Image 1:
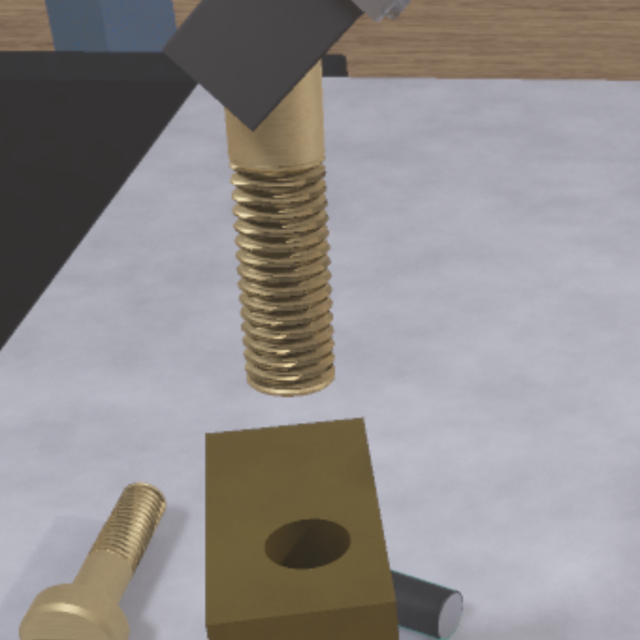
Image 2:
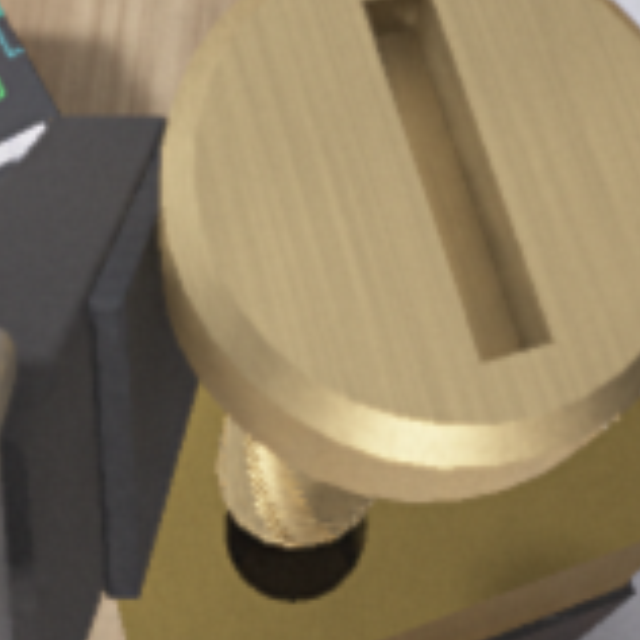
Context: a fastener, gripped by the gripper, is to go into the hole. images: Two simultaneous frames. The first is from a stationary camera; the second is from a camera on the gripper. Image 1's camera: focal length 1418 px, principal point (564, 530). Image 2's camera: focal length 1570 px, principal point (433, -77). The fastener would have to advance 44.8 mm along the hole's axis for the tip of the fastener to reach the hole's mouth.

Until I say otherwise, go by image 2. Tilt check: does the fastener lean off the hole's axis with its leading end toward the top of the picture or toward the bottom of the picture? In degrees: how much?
1° up

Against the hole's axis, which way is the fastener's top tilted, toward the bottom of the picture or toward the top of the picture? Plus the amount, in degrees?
1° down

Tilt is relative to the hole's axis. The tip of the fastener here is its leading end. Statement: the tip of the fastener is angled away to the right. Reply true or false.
false

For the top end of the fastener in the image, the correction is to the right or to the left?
left
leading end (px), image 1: (291, 379)
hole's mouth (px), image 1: (307, 543)
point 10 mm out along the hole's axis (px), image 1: (303, 508)
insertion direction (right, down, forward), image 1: [0.00, 0.81, 0.58]
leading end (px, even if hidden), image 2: (298, 461)
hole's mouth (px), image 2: (296, 525)
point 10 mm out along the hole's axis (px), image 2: (296, 511)
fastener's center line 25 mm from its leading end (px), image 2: (323, 413)
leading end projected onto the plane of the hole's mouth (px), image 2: (295, 532)
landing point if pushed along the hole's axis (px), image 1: (311, 543)
